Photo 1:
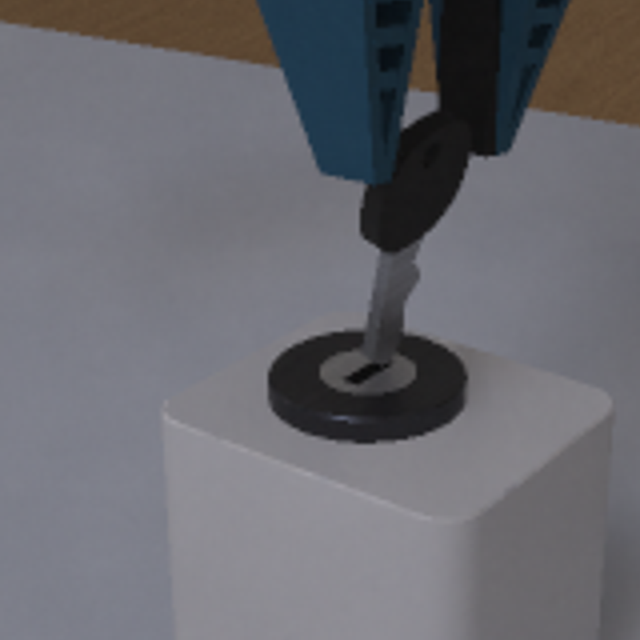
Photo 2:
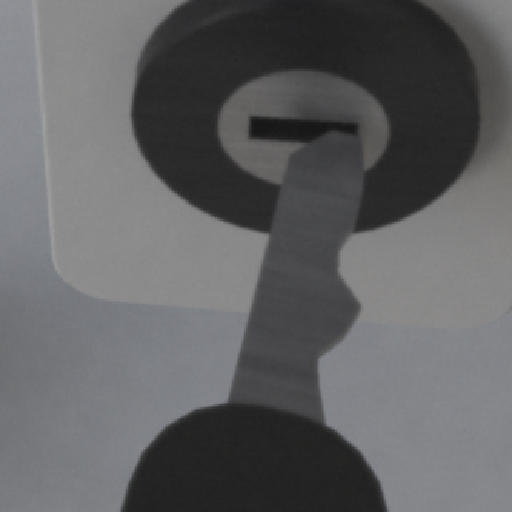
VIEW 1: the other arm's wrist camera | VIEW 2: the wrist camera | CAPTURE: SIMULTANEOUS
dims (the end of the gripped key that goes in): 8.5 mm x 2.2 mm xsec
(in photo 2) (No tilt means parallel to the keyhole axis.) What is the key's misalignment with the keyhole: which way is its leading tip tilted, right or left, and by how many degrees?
Right, 10 degrees
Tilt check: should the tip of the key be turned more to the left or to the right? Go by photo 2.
left
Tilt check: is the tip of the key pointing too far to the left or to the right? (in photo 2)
right
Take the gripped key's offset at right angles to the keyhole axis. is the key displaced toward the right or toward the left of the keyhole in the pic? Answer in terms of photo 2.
toward the right
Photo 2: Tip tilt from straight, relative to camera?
16° toward the camera.
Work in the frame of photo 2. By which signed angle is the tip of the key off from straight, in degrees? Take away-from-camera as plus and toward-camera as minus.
-16°
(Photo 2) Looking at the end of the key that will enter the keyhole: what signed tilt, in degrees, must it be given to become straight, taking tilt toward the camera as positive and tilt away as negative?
-16°
